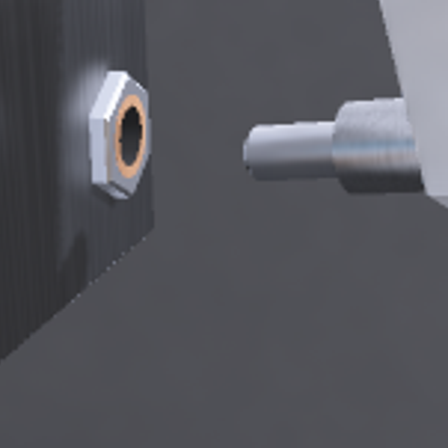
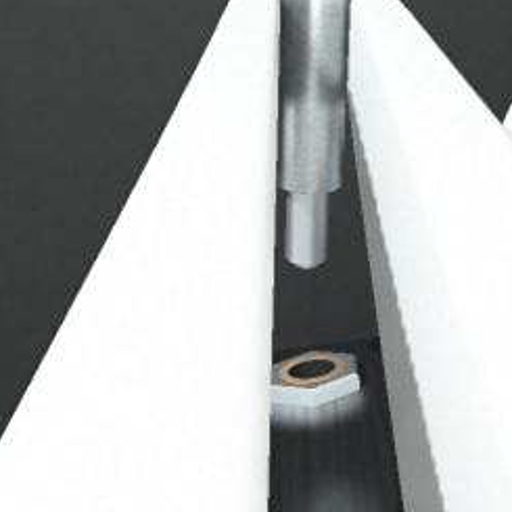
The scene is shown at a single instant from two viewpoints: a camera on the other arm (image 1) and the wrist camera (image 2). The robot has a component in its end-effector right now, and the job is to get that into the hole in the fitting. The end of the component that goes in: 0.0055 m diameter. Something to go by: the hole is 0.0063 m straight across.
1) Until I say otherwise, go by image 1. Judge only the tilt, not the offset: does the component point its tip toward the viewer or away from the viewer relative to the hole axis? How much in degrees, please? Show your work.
If it were straight, the component would be seen about 73° from end-on
It's seen about 62° from end-on
Its back end leans 73 - 62 = 11° toward the viewer, so its tip points away from the viewer
=> Away, 11°
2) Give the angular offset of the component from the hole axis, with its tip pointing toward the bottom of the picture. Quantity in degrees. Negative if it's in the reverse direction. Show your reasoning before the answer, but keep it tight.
Tip at (252,154)
10 mm back along its center line: (343,149)
If it were straight, that would be at (349,161)
The difference has a component of 11.4 px toward the top of the picture
At about 10.3 px/mm, that's 11.4 / 10.3 = 1.1 mm
Its back end leans asin(1.1 / 10) = 6° that way, so its tip points toward the bottom of the picture
=> 6
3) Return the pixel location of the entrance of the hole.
(130,136)
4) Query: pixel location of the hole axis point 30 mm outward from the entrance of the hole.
(417,155)
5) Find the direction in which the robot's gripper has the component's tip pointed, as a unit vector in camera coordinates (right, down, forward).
[-0.86, 0.00, 0.51]
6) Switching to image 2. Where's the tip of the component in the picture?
(305,261)
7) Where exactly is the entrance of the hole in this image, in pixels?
(311,369)
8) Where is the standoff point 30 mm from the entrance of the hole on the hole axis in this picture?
(285,135)
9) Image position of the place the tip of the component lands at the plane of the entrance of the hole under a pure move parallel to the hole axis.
(317,365)
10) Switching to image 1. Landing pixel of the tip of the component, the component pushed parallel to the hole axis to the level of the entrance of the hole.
(127,146)
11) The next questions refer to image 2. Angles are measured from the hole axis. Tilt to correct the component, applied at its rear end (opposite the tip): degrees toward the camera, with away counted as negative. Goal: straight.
-10°
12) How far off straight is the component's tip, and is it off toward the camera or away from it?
10°, away from the camera
